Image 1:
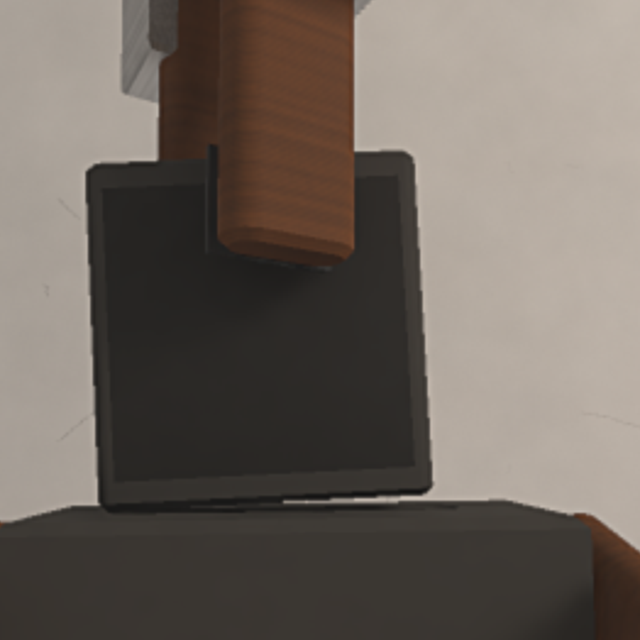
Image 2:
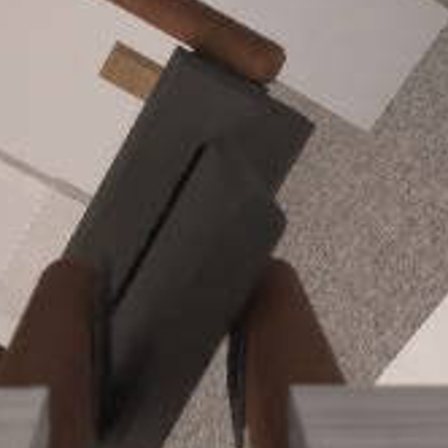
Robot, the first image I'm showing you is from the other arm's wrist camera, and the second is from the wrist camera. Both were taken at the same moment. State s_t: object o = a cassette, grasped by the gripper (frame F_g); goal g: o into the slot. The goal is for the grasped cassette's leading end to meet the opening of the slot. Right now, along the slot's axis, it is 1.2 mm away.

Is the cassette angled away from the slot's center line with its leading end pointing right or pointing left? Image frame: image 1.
Right
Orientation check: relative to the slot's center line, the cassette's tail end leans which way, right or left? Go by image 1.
Left
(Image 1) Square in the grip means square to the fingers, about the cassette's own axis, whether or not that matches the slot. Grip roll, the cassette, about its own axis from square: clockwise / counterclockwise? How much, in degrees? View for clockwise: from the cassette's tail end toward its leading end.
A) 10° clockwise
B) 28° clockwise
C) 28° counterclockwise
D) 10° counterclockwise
B
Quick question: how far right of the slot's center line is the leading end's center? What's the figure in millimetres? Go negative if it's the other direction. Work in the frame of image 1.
-3.0
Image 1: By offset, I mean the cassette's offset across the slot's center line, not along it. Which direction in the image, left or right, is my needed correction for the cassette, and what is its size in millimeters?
Right, 3.0 mm
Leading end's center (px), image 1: (267,502)
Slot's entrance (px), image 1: (284,509)
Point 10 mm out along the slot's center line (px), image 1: (283,451)
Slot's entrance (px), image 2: (156,264)
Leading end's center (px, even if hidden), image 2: (164,255)
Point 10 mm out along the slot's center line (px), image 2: (156,282)
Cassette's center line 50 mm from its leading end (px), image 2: (165,360)
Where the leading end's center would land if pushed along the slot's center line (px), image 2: (164,253)
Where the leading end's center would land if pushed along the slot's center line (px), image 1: (267,509)
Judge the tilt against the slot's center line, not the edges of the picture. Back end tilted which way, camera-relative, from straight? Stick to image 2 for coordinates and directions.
Toward the camera.
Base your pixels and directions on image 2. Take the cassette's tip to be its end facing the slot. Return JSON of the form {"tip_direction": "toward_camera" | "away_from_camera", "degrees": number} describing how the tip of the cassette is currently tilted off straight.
{"tip_direction": "away_from_camera", "degrees": 2}
